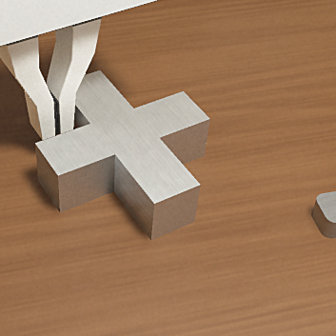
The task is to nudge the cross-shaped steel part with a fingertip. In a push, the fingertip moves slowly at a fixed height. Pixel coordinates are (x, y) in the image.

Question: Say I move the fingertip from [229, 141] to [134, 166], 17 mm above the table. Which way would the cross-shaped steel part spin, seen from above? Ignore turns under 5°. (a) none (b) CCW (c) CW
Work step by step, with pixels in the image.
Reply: In the image, it goes mostly left.
The center of mass is at [123, 149]. Projected to the push's height, it's at [124, 144].
The push's line passes below the center of mass.
Pushing left, below the center of mass, turns it clockwise.
Answer: c
